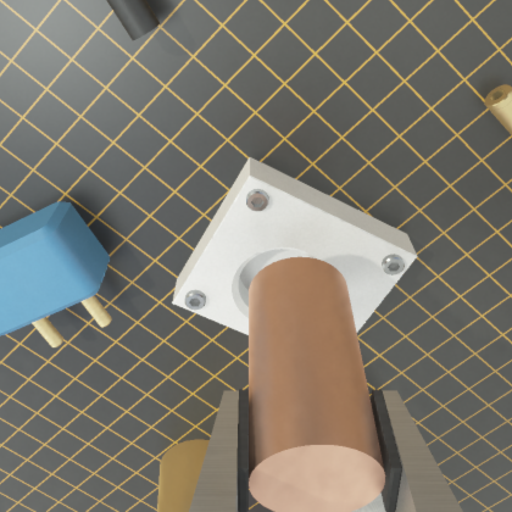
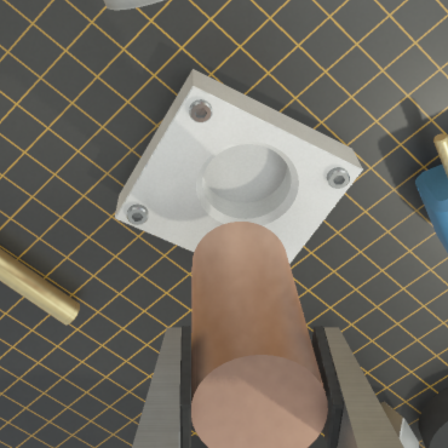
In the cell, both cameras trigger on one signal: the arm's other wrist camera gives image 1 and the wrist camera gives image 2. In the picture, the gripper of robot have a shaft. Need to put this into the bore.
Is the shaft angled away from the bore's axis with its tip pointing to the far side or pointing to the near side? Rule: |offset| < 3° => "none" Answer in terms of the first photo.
near side
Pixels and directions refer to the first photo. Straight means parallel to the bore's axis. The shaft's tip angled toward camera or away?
toward
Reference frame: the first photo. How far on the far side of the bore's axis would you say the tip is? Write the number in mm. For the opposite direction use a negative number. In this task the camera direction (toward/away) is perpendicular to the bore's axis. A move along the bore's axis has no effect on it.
-13
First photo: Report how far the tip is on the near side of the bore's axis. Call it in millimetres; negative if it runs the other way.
13
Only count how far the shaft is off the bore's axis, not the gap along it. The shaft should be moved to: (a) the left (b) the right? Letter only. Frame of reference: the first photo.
a
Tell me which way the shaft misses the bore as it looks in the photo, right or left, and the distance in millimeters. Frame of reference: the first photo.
Right, 5 millimeters
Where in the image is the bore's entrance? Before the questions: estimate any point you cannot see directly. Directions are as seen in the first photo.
(281, 289)
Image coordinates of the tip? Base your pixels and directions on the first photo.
(298, 293)
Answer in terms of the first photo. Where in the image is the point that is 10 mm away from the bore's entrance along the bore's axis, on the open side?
(283, 310)
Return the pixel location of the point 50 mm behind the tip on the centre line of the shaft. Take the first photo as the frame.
(316, 483)
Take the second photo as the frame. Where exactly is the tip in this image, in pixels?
(239, 264)
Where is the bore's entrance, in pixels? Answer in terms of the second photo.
(247, 186)
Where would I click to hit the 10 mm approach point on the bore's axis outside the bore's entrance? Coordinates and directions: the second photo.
(250, 206)
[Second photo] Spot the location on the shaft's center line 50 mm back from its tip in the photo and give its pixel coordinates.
(259, 411)
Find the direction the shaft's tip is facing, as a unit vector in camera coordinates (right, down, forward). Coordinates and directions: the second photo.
[0.00, -0.28, 0.96]
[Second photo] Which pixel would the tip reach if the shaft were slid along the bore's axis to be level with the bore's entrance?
(235, 222)
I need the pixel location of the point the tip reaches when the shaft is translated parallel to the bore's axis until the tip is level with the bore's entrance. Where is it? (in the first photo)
(293, 253)
